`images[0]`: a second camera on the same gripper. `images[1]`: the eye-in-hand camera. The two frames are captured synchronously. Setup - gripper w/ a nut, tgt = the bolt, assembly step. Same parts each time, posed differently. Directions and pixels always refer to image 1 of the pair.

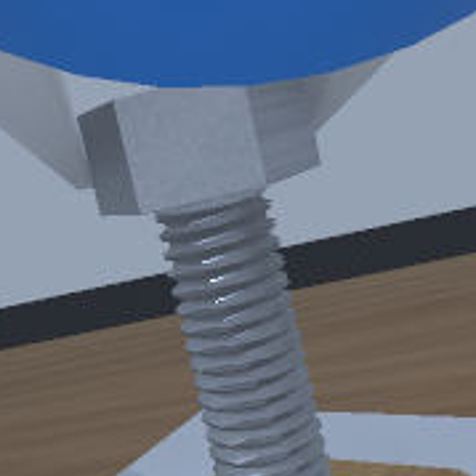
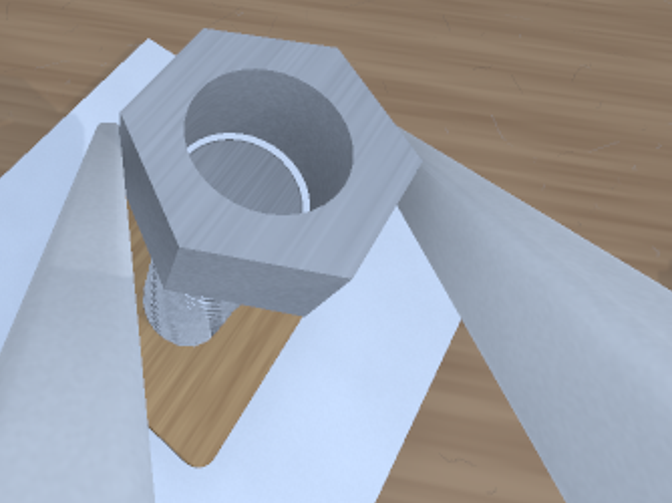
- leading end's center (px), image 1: (208, 191)
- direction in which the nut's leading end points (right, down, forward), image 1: [0.24, 0.96, 0.13]

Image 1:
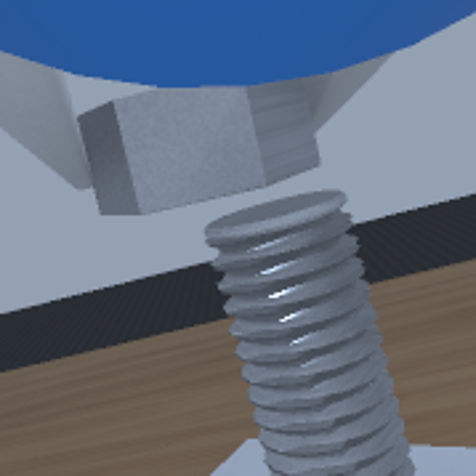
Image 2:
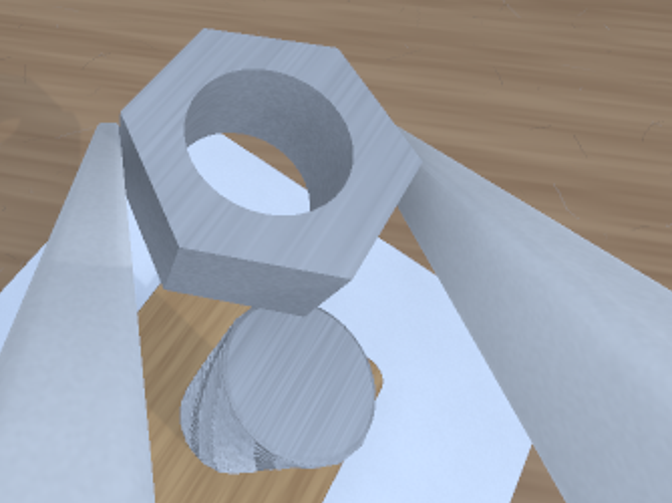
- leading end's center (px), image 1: (208, 191)
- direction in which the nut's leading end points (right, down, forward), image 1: [0.24, 0.96, 0.13]

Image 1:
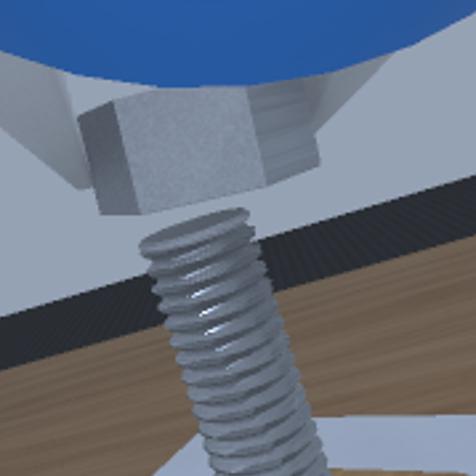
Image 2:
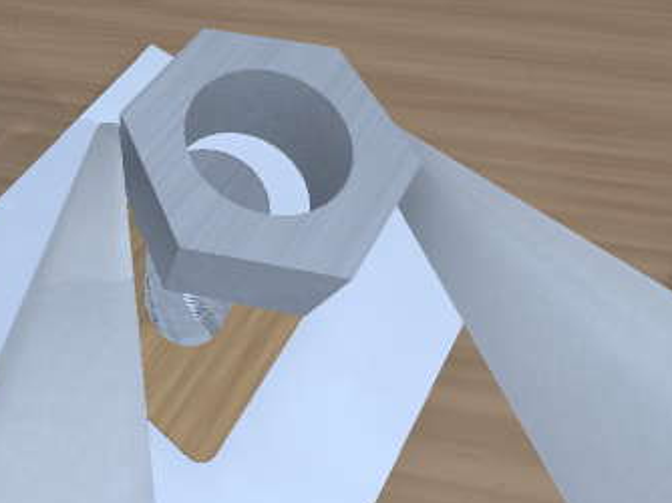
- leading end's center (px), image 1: (208, 191)
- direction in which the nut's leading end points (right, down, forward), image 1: [0.24, 0.96, 0.13]

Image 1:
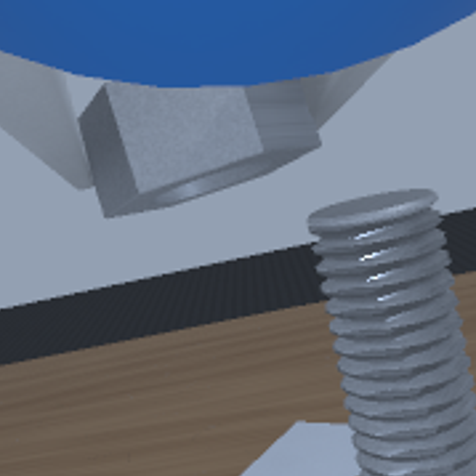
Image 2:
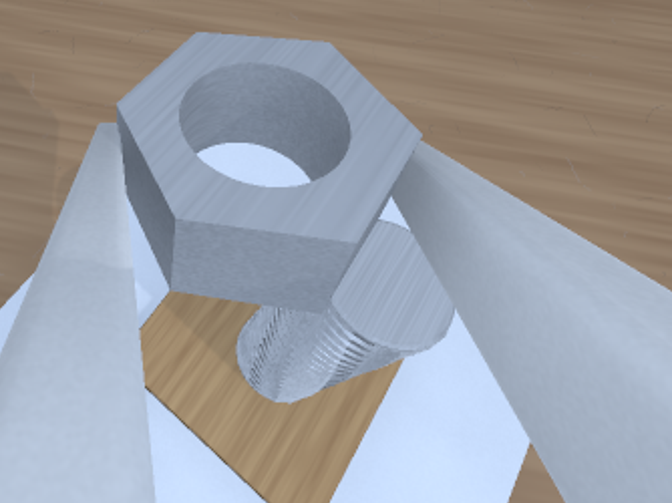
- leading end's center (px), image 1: (210, 183)
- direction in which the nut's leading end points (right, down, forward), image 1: [0.30, 0.95, -0.06]
